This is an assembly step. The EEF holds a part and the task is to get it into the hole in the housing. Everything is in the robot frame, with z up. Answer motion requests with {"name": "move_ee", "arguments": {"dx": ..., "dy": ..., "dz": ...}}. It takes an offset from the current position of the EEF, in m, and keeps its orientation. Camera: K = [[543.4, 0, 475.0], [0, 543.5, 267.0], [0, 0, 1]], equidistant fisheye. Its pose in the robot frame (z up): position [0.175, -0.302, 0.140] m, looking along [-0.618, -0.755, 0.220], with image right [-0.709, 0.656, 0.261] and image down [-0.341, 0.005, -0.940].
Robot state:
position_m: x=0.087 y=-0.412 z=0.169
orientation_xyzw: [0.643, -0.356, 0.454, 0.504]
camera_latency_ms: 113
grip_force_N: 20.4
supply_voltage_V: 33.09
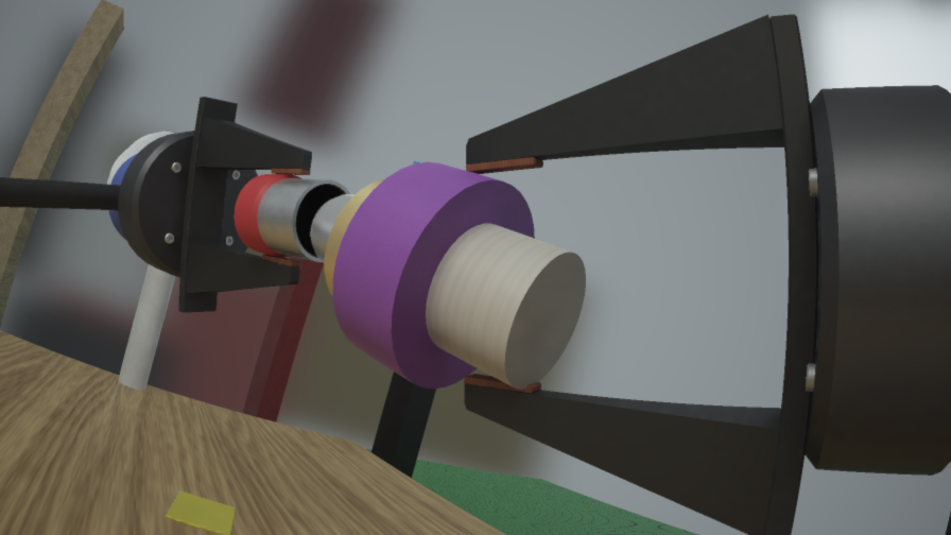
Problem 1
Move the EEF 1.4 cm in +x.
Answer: {"name": "move_ee", "arguments": {"dx": 0.014, "dy": 0.000, "dz": 0.000}}
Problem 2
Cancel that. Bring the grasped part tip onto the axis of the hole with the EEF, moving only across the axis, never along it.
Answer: {"name": "move_ee", "arguments": {"dx": -0.007, "dy": -0.002, "dz": 0.004}}
